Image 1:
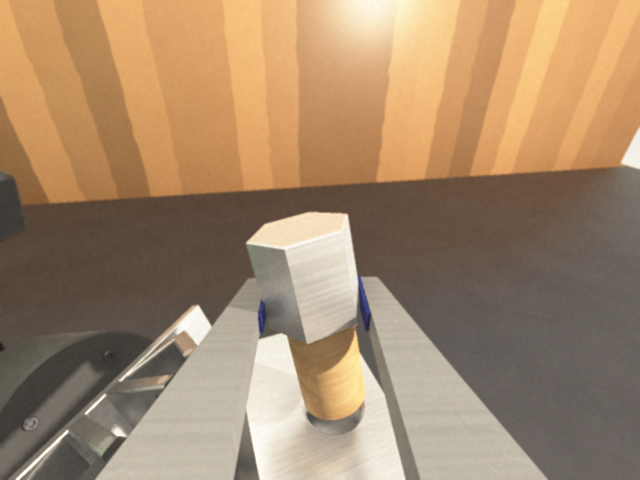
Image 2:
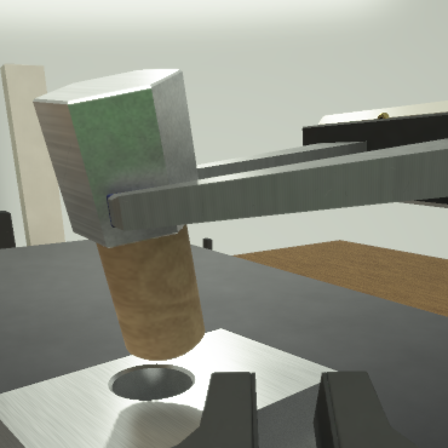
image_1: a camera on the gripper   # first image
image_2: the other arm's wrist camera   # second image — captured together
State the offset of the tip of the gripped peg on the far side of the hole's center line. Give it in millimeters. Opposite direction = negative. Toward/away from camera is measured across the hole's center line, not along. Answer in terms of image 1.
-5.3
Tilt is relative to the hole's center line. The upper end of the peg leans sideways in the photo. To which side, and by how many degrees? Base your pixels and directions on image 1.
Left, 12°
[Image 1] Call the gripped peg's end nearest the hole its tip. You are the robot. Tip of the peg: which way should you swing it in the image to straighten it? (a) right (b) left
b
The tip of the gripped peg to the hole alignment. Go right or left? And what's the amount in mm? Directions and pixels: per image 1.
0.6 mm left
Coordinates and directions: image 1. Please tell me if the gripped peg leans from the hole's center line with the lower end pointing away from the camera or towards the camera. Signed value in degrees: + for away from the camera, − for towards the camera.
-10
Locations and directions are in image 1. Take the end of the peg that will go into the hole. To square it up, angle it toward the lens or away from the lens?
Away from the lens
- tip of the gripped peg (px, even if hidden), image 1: x=334, y=396
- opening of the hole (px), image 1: x=332, y=402
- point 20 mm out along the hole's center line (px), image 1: x=334, y=373
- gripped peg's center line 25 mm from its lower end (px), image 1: x=324, y=345
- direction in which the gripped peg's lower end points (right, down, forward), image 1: [0.18, 0.93, 0.33]
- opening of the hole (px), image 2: x=152, y=380
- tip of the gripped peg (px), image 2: x=166, y=340
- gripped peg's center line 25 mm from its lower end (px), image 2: x=149, y=269
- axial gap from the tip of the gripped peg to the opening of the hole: 12.9 mm
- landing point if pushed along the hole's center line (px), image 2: x=168, y=378
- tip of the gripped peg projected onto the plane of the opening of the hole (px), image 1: x=333, y=414
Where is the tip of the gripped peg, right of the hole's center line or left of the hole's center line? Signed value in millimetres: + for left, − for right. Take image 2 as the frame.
-5.2
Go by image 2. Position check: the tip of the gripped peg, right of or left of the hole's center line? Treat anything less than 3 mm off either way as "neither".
right
